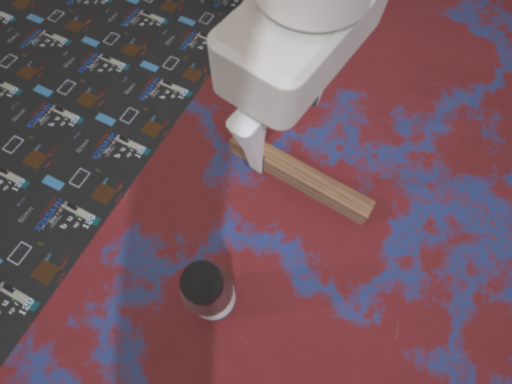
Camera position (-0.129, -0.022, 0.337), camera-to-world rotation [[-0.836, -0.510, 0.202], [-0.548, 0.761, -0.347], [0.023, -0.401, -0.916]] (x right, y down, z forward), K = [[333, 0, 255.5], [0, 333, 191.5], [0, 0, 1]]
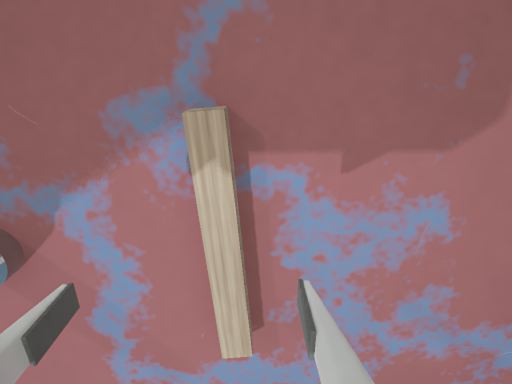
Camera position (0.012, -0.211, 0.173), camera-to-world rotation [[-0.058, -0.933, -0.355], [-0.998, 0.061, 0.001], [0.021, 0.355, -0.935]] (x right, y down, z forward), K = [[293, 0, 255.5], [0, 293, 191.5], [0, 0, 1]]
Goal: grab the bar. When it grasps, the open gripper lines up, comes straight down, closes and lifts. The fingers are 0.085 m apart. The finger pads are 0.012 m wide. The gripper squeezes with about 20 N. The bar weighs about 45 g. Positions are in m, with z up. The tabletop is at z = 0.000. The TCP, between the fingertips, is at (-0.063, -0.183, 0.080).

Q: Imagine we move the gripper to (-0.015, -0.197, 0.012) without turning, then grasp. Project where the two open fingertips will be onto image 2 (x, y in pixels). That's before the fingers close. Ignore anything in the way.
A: (147, 135) and (303, 134)

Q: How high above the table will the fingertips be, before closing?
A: 0.012 m

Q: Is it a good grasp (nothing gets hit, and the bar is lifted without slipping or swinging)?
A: Yes.
